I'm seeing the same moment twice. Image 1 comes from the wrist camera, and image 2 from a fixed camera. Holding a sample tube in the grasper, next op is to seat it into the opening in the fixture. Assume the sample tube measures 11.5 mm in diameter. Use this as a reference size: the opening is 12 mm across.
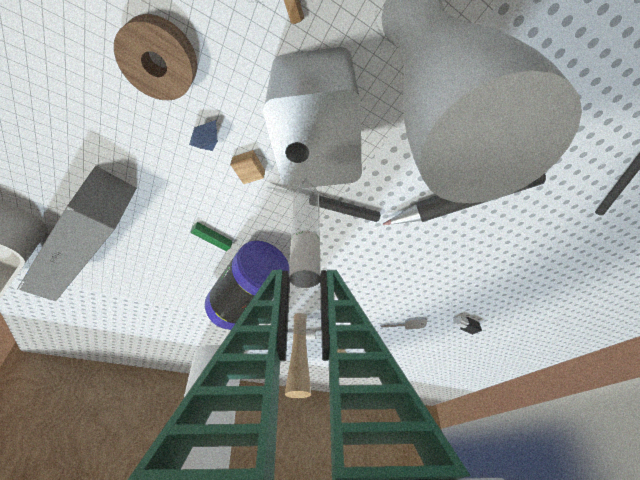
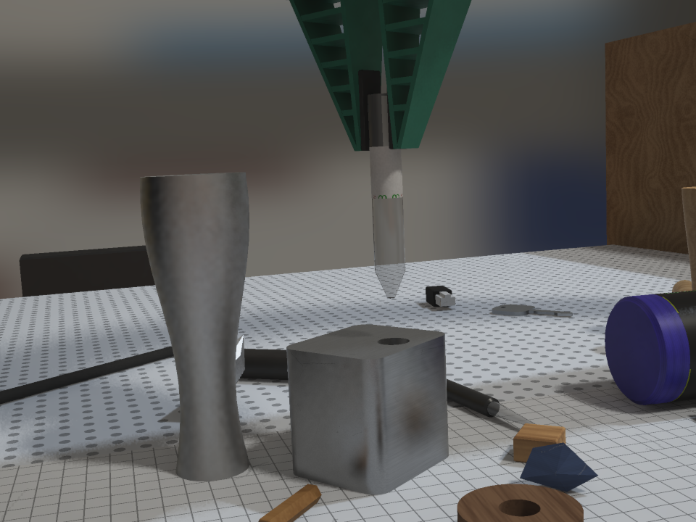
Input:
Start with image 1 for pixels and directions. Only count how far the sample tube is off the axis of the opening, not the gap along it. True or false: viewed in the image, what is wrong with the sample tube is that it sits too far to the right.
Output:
True
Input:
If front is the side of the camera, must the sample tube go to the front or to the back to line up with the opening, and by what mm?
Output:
To the front, 5 mm.
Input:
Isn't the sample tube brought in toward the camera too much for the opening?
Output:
No
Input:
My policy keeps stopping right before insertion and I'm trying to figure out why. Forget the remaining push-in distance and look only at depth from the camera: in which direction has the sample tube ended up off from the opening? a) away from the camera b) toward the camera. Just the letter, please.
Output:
a
